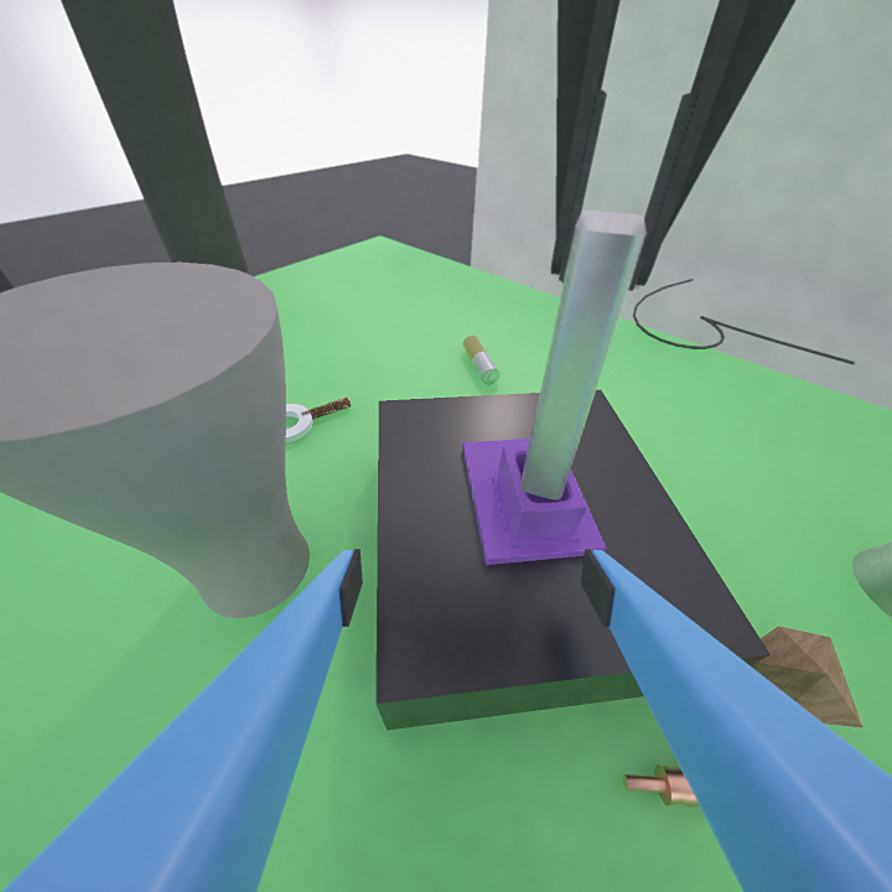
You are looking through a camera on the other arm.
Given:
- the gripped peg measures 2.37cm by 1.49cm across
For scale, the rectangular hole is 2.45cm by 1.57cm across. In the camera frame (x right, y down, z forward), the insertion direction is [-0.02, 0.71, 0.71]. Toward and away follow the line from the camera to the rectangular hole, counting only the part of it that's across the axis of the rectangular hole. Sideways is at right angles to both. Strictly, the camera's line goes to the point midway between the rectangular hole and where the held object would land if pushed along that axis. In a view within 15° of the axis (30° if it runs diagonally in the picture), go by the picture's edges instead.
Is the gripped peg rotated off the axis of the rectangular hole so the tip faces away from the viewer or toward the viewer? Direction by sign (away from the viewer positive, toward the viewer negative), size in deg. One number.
-4.0
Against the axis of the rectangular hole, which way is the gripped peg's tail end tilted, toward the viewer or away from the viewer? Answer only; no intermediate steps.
Away
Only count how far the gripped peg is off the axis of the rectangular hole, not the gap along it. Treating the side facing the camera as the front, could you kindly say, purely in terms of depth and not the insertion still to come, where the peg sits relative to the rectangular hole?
In front of it
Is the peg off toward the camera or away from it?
toward
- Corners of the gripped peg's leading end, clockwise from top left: (530, 449), (568, 458), (561, 501), (518, 490)
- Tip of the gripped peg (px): (544, 473)
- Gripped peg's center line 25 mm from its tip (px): (558, 420)
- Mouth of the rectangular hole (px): (542, 474)
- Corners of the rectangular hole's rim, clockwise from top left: (514, 452), (552, 450), (572, 498), (530, 501)
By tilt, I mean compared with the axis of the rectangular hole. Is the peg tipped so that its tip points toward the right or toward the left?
Its tip points toward the right.
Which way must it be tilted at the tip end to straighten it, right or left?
left
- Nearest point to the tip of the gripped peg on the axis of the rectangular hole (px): (543, 469)
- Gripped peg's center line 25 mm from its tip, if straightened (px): (560, 423)
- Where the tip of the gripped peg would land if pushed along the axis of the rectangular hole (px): (543, 479)
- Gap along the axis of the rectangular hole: 3.1 mm
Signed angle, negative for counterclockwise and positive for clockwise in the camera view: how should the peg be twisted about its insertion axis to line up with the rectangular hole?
-25.9°
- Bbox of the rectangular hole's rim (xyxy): [514, 450, 572, 501]
